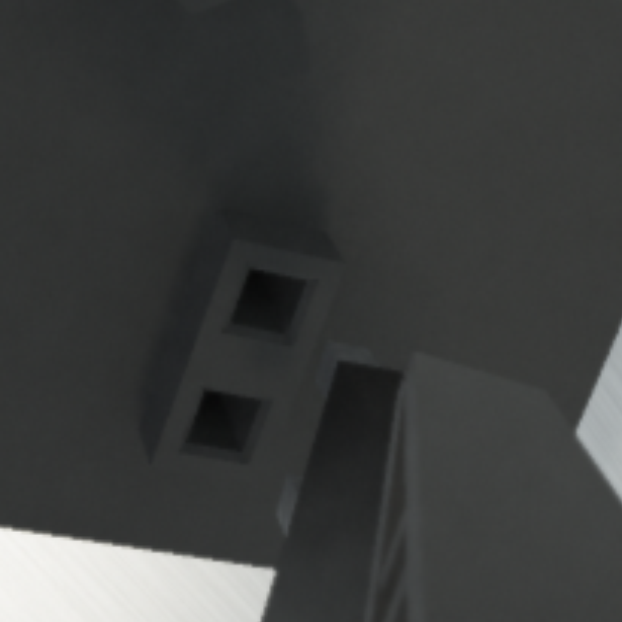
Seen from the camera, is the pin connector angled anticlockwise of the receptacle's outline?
Yes
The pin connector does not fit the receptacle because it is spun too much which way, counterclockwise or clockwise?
counterclockwise
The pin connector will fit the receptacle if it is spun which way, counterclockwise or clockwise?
clockwise
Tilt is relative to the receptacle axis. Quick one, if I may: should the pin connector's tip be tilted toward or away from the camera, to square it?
Toward
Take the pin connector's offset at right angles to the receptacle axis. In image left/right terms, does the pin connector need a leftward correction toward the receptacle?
Yes
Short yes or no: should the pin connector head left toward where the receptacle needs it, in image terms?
Yes
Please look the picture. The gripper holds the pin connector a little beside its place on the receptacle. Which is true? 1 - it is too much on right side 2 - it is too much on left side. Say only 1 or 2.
1
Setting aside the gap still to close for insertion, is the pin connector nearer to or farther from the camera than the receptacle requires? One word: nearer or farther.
farther
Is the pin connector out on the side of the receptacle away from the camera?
Yes
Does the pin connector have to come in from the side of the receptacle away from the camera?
Yes
